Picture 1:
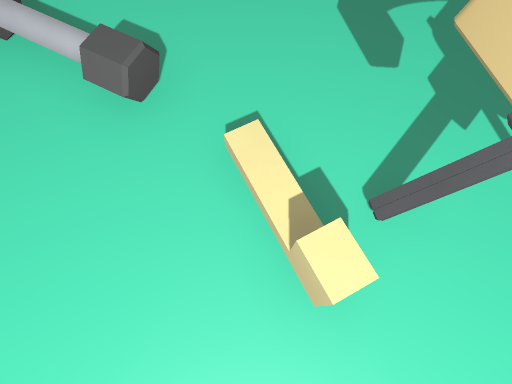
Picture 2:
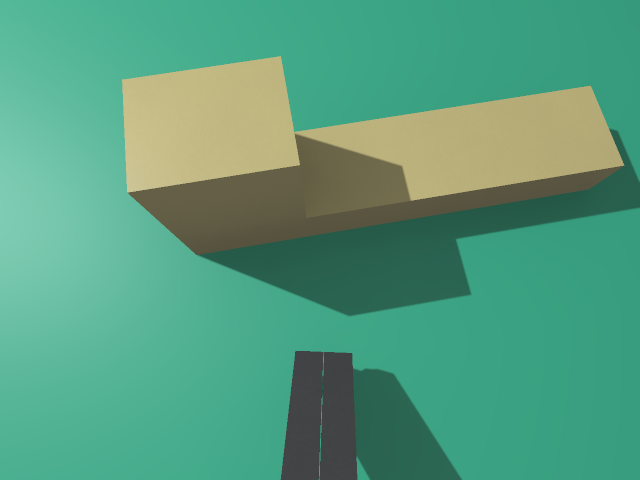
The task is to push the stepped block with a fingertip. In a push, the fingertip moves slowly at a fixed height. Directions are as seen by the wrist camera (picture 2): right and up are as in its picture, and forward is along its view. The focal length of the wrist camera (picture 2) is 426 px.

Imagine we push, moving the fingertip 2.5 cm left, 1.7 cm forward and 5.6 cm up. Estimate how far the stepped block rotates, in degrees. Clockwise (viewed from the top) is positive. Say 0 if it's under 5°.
21

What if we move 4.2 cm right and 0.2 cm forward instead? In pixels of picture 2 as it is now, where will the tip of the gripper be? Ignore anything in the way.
(470, 358)

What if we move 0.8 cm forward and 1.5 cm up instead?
(323, 301)
